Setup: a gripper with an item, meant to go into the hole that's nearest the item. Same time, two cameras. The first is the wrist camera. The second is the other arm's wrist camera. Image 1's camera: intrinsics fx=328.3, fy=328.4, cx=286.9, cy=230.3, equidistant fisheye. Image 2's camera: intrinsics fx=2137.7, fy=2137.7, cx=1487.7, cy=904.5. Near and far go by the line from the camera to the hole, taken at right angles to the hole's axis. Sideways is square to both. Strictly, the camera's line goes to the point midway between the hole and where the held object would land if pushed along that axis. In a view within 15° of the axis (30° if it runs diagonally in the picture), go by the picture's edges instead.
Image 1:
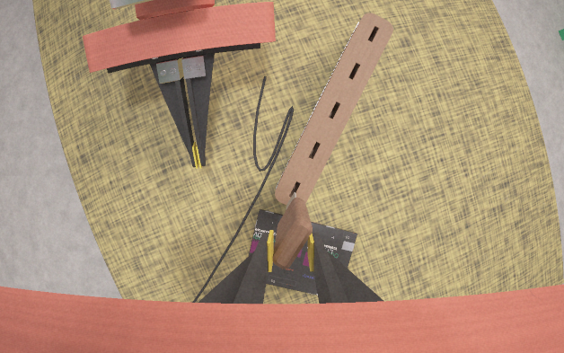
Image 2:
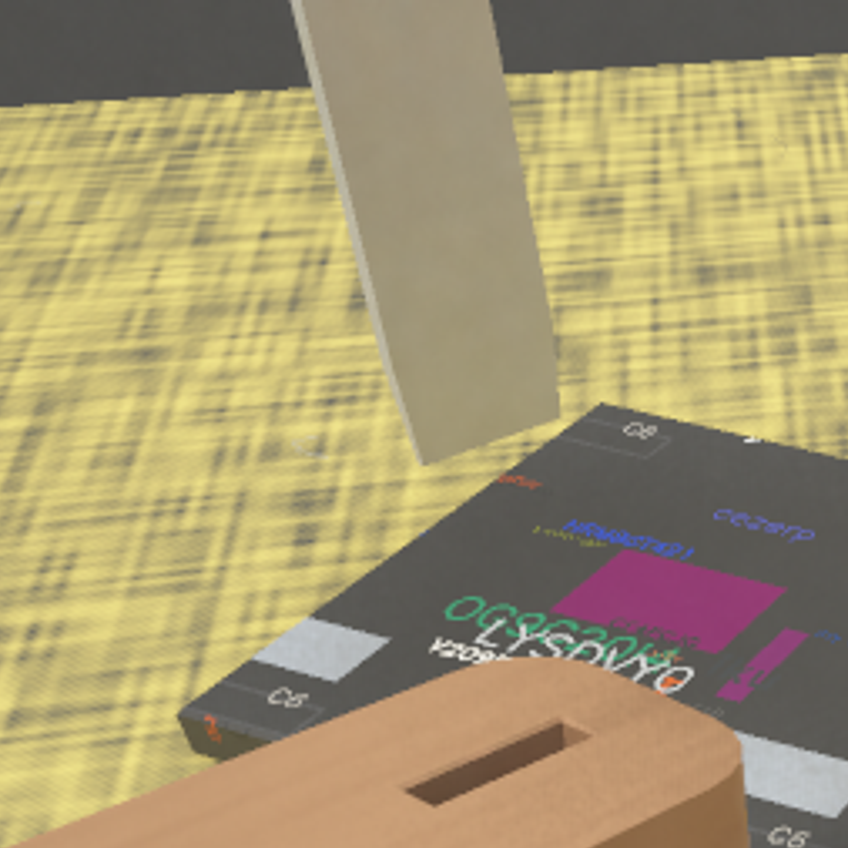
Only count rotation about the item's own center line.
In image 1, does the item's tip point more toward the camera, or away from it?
Away
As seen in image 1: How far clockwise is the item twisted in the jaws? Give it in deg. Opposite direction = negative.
32
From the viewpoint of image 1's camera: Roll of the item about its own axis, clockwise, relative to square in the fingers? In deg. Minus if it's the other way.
32
